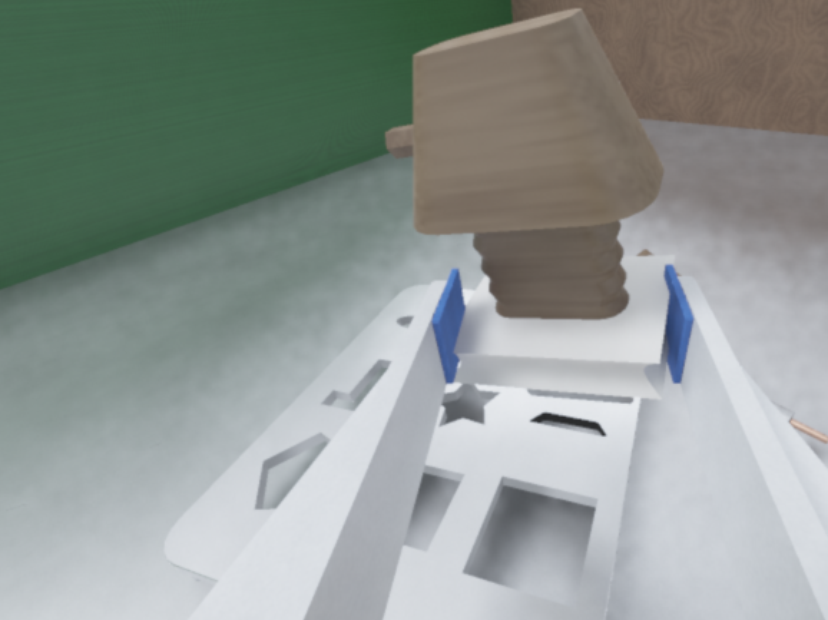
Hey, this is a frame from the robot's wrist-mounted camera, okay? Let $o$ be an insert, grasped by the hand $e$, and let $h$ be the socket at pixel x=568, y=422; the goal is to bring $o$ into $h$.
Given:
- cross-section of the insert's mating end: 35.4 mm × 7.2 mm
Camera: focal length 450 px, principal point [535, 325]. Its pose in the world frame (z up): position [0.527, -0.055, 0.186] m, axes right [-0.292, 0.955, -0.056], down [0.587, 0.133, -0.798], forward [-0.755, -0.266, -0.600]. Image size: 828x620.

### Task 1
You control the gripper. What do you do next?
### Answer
Swing the insert's top 10° to the right, pivoting on its bottom. Shift the insert 4.8 mm to the left and 33.2 mm away from the viewer. Then push it straight in.
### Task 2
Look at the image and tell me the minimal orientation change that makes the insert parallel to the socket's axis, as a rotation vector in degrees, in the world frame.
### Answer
[-9, -4, 0]
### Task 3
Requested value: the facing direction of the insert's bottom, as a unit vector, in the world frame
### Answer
[-0.07, 0.15, -0.99]
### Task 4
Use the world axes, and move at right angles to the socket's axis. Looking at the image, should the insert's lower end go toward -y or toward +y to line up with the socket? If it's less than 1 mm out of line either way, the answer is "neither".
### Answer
-y
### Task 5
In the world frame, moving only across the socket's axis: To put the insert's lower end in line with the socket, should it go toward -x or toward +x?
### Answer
-x
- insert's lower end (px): [581, 392]
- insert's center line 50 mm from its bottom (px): [550, 261]
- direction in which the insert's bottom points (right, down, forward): [0.22, 0.77, 0.60]
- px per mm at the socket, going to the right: 2.2
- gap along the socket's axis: 53.7 mm
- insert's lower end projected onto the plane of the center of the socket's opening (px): [580, 487]
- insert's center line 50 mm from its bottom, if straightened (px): [582, 255]
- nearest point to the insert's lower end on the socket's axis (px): [567, 330]
